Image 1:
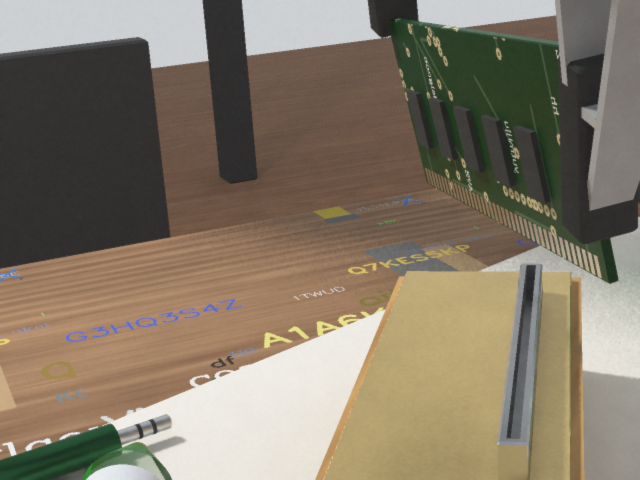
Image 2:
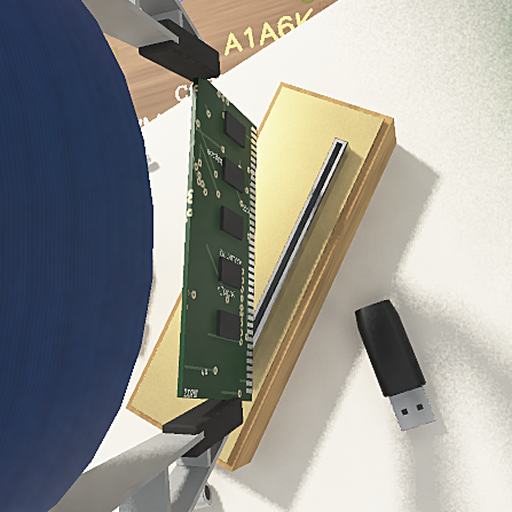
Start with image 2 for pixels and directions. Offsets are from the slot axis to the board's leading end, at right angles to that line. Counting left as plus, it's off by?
5.5 mm
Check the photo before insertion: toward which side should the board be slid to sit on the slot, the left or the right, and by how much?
The right, 5.5 mm
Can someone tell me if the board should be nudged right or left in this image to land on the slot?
It should be nudged right.
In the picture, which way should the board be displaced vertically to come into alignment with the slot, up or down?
Up
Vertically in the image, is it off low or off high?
Low
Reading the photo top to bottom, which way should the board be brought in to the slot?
Toward the top
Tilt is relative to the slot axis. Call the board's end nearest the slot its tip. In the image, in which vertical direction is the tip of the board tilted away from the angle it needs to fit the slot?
Down
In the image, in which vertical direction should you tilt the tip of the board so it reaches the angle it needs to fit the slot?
Up
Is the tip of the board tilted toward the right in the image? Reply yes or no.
yes
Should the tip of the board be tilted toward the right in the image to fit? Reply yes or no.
no
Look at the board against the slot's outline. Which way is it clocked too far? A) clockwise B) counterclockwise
B
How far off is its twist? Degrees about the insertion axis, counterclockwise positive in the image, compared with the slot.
+26
